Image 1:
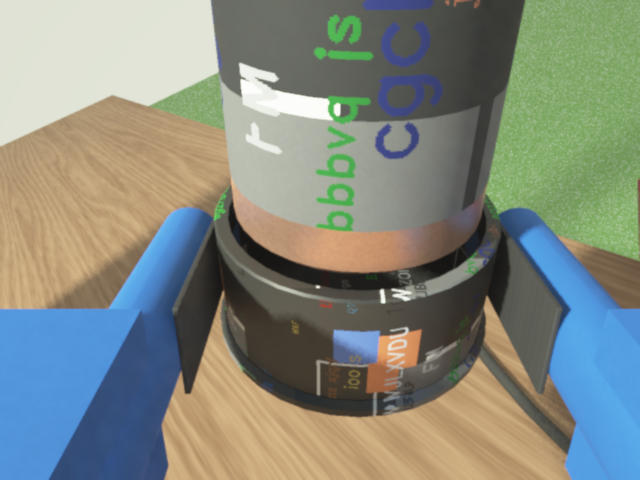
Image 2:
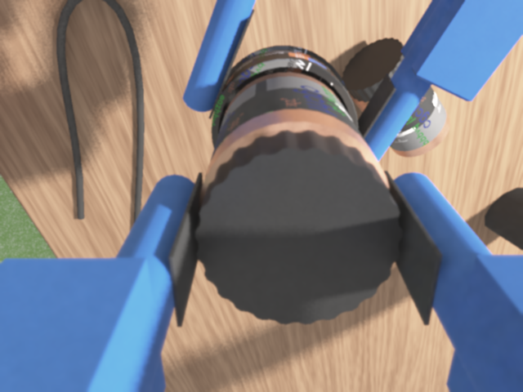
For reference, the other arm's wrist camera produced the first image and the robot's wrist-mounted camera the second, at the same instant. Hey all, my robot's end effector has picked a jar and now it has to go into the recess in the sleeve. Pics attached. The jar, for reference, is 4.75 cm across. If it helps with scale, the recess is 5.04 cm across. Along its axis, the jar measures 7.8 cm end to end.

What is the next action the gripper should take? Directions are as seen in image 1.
It's lined up and straight, so slide it straight in.
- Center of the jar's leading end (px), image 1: (356,204)
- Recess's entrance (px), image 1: (356,206)
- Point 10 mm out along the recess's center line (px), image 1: (357,161)
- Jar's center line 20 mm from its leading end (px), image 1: (360,107)
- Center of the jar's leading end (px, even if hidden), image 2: (284,135)
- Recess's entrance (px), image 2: (284,134)
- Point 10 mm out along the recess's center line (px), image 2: (285,143)
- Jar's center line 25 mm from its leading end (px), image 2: (287,159)
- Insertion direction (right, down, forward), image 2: [0.00, -0.43, 0.90]
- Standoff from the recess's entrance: 0.6 mm
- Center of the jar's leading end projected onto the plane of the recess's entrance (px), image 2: (284,134)
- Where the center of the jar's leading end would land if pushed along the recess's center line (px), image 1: (356,206)
